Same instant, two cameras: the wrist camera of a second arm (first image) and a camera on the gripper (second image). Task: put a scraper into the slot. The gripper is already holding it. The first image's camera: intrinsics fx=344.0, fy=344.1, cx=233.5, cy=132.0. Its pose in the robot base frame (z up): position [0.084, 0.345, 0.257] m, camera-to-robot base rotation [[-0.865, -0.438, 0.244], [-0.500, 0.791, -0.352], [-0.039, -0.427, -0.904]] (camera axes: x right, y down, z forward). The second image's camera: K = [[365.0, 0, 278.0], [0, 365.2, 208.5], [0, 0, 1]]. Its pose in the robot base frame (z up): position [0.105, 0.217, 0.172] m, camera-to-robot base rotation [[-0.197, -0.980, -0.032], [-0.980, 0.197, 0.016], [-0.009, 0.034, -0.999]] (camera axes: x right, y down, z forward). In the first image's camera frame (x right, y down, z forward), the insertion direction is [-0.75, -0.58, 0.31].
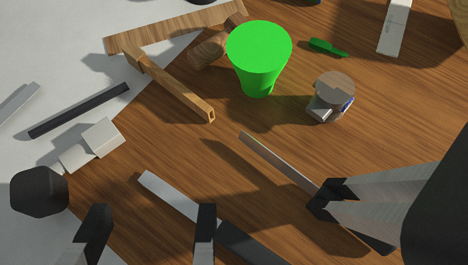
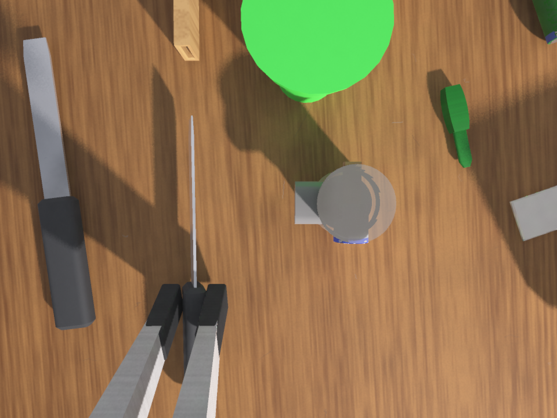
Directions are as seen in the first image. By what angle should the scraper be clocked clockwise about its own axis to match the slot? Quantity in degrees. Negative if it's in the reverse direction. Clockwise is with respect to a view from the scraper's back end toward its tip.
-20
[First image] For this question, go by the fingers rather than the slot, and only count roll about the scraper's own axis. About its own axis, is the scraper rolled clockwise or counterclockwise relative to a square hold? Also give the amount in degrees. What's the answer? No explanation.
19° clockwise
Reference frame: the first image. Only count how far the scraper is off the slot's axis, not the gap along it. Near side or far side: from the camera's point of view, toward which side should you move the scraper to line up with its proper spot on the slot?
Far side
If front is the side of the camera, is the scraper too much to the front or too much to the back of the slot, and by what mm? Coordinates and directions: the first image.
Too much to the front, 2 mm.
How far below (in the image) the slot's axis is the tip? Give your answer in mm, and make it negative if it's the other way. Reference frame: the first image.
-2
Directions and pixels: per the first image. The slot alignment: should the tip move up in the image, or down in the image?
down
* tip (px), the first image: (239, 133)
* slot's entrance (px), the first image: (211, 116)
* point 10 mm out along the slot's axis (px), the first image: (220, 123)
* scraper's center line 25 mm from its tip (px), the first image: (264, 152)
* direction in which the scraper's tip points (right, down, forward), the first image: [-0.76, -0.58, 0.31]
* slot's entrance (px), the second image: (187, 53)
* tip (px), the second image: (190, 118)
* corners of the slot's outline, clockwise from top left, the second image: (180, 47), (186, 47), (194, 59), (188, 59)
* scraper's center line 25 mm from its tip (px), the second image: (191, 175)
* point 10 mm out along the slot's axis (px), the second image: (187, 76)
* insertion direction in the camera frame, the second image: [0.00, -1.00, -0.03]
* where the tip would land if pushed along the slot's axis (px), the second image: (190, 51)
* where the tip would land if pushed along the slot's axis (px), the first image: (212, 113)
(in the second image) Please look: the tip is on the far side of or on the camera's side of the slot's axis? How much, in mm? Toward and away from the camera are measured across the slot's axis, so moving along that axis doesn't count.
3 mm to the camera's side
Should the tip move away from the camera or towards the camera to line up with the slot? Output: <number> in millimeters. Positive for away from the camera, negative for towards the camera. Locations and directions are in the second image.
3
